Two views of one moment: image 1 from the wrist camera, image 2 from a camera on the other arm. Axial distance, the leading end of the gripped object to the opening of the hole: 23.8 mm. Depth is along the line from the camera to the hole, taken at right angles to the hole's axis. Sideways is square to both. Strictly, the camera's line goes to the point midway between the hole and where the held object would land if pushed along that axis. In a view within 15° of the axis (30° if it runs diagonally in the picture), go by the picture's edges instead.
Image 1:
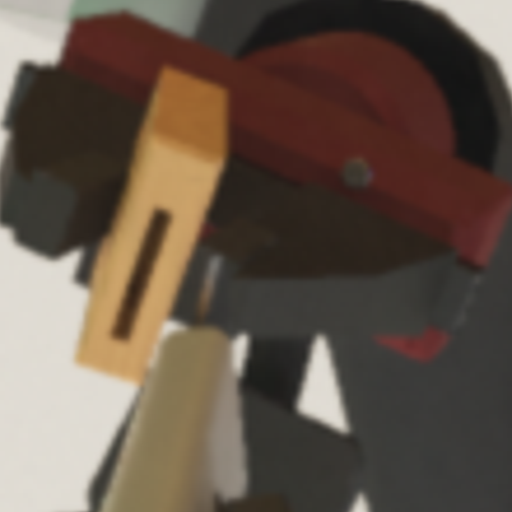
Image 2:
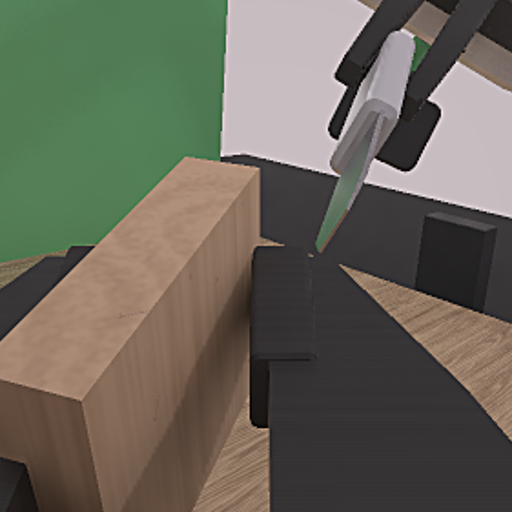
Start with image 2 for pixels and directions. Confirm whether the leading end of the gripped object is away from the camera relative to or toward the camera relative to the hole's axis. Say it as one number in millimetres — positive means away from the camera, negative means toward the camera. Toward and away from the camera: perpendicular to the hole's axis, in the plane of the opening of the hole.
2.1

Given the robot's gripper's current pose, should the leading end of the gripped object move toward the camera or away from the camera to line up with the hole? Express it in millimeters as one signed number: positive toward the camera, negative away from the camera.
2.1

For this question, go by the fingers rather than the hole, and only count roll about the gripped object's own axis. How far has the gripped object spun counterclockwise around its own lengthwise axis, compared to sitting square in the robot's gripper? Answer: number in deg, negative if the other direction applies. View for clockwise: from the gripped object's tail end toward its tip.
0

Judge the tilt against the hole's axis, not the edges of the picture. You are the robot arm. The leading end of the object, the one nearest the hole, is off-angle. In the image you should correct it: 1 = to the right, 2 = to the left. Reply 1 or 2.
2

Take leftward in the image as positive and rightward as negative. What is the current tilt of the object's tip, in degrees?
-4°

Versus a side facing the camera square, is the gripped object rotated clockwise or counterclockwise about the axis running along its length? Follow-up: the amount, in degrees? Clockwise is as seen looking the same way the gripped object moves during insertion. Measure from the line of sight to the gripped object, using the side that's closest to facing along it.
13° counterclockwise

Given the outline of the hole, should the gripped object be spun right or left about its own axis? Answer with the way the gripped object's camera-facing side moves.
left

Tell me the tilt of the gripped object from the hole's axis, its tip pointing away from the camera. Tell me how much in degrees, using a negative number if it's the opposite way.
-2
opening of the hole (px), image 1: (140, 276)
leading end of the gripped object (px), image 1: (228, 310)
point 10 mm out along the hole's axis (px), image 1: (137, 298)
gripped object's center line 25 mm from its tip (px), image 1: (213, 372)
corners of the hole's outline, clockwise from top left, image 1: (154, 206), (174, 213), (127, 344), (108, 337)
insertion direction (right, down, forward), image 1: [-0.04, -0.45, 0.89]
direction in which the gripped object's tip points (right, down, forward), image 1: [0.03, -0.43, 0.90]
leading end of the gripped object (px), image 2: (333, 231)
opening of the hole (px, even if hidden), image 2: (226, 258)
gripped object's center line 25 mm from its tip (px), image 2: (353, 170)
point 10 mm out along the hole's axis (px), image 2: (249, 225)
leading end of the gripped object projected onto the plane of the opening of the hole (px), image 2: (295, 311)
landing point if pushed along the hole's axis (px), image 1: (229, 256)

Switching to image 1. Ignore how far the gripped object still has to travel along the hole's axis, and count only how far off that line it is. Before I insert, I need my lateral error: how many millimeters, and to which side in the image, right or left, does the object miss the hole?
12.2 mm, right

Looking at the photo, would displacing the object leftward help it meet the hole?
Yes

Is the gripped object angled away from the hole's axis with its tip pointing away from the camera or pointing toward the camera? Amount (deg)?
1° away

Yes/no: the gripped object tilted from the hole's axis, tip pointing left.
no

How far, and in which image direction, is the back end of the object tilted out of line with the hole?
4° to the left
